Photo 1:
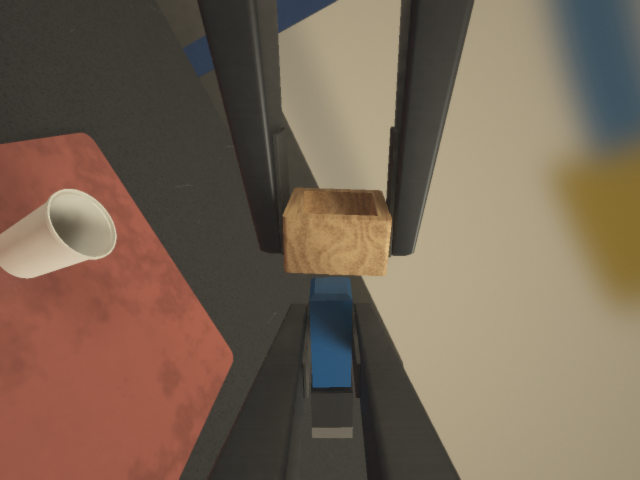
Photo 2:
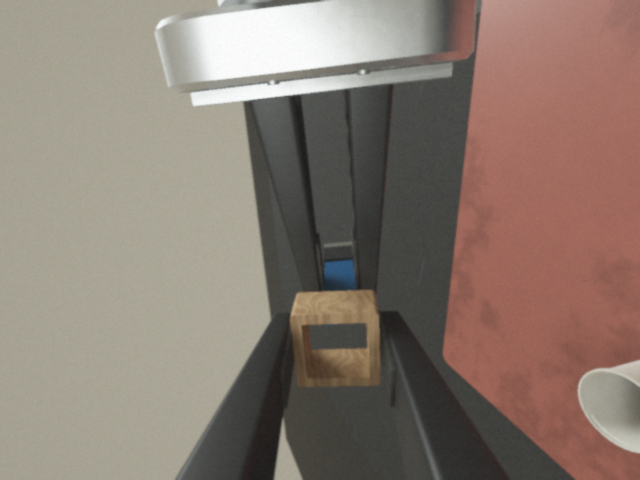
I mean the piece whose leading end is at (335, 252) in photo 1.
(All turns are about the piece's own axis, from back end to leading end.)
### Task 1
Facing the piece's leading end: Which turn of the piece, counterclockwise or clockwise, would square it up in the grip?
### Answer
Counterclockwise
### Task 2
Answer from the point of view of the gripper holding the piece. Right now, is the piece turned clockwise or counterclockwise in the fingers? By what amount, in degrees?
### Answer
Counterclockwise, 2°
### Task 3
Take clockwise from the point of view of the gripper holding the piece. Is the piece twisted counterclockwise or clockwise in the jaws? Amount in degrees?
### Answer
Counterclockwise, 2°
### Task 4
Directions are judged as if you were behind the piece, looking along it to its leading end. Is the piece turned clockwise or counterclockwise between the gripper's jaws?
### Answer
Counterclockwise
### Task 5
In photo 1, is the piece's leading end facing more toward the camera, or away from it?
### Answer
Away
